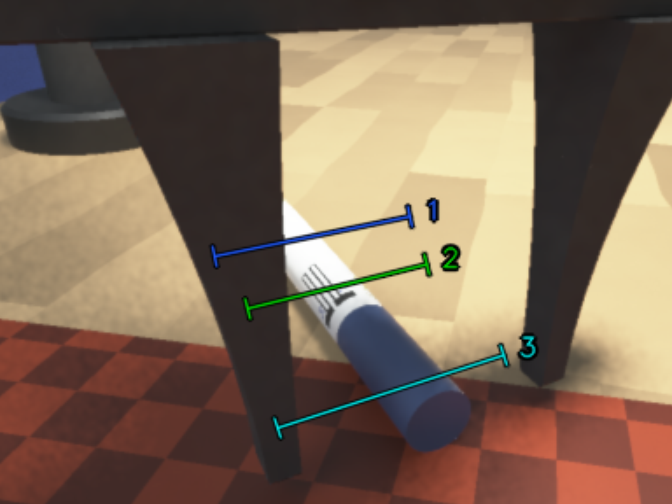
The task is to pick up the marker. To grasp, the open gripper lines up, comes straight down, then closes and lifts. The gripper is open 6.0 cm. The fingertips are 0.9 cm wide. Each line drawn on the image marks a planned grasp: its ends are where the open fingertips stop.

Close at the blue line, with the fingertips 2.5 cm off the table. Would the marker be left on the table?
Yes
